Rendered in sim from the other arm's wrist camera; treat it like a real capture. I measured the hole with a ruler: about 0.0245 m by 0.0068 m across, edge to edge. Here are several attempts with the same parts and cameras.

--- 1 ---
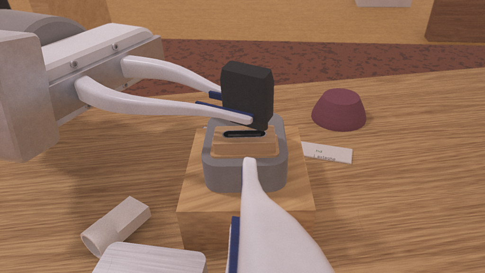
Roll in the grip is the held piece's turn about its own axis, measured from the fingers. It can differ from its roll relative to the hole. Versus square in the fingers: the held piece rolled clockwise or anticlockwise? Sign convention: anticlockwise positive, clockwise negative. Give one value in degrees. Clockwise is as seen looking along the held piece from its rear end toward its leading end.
0.2

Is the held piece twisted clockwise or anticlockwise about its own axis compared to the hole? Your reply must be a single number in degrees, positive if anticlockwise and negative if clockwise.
-26.7

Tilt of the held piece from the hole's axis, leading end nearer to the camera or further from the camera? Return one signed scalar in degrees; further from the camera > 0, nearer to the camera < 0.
6.4
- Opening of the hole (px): (244, 133)
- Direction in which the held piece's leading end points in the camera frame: [0.04, 0.75, 0.66]

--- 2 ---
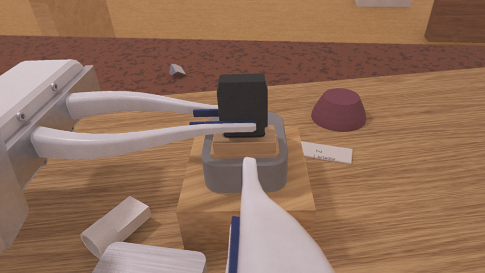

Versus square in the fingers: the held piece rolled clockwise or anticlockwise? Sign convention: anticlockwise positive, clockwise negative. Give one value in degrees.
0.0

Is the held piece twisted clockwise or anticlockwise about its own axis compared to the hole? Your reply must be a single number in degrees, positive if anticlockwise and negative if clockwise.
0.0

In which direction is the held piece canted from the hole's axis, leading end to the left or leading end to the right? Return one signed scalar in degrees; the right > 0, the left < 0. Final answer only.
0.0

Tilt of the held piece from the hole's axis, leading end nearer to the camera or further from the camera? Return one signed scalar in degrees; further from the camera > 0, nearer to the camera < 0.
0.0
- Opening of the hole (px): (244, 133)
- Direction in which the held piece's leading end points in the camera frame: [0.04, 0.82, 0.57]

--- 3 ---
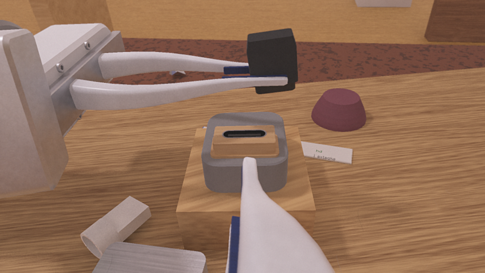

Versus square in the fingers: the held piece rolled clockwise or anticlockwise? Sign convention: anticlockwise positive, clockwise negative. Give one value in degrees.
-0.4

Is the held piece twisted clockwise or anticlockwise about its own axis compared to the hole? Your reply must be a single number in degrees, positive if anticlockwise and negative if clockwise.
0.0

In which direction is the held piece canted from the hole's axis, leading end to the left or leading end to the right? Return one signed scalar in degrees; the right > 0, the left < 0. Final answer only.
6.2

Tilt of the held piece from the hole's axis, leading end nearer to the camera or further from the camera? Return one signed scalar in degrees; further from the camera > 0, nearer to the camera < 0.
6.9
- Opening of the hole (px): (244, 133)
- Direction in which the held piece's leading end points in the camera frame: [0.15, 0.74, 0.65]

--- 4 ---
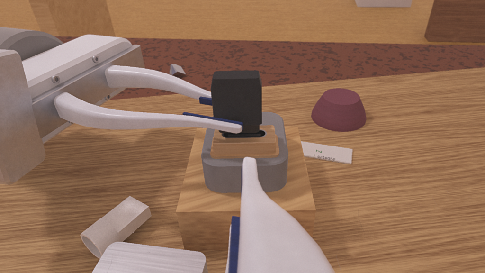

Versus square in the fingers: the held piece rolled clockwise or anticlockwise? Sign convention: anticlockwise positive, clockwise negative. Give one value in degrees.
19.2

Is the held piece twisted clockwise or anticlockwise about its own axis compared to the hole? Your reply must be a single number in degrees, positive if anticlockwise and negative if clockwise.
-1.4

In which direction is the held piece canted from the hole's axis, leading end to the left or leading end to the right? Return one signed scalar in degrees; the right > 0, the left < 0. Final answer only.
0.0

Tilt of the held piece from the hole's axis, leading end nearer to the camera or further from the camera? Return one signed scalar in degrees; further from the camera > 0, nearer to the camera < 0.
0.0
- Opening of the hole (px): (244, 133)
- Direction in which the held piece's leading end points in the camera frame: [0.04, 0.82, 0.57]

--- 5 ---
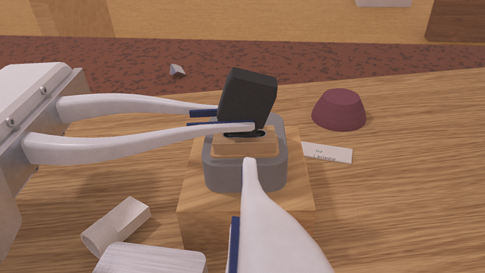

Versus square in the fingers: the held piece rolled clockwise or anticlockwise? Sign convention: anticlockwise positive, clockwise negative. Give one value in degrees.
1.1

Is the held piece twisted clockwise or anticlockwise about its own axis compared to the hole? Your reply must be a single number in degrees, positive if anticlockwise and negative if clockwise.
3.1

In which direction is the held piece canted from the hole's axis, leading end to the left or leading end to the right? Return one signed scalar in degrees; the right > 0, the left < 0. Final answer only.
-18.1

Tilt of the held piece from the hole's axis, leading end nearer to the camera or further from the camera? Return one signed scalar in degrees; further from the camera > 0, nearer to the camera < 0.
7.3
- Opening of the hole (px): (244, 133)
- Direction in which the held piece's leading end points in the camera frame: [-0.28, 0.72, 0.63]

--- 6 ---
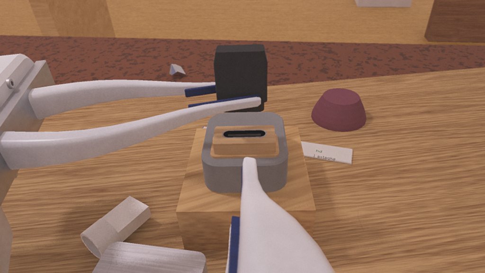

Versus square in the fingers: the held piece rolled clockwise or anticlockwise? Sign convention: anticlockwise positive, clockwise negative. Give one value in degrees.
-15.3

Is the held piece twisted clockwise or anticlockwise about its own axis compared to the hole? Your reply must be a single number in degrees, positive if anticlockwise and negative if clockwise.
0.0

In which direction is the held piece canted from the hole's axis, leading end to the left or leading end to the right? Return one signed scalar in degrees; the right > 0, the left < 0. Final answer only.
-0.2

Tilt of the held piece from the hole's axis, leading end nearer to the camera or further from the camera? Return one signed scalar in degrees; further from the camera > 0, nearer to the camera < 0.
-0.3
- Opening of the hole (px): (244, 133)
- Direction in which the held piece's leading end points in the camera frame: [0.04, 0.82, 0.56]

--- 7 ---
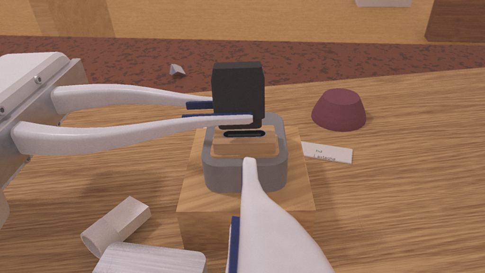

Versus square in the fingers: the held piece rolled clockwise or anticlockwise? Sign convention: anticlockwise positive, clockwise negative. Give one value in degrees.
0.0

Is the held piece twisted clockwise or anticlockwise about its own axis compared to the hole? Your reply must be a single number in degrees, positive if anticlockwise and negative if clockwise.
1.0

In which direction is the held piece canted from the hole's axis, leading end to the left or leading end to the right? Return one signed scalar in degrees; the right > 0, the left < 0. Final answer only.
-0.3

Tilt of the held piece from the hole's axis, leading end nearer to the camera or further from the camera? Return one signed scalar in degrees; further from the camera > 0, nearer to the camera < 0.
-4.8
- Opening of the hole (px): (244, 133)
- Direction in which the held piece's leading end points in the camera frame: [0.04, 0.87, 0.50]

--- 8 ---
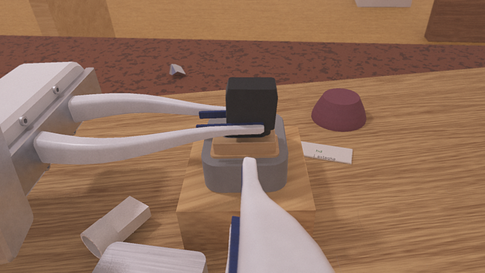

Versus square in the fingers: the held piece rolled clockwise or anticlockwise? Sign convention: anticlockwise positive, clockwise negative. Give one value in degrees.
0.3

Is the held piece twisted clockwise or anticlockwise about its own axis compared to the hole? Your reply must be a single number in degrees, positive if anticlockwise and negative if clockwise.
1.4

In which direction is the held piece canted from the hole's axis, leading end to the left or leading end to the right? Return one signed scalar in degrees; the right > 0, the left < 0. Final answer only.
-2.8

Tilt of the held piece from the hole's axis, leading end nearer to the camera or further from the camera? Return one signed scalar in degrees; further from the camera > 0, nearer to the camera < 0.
11.2
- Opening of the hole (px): (244, 133)
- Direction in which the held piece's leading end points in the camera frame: [-0.01, 0.70, 0.72]
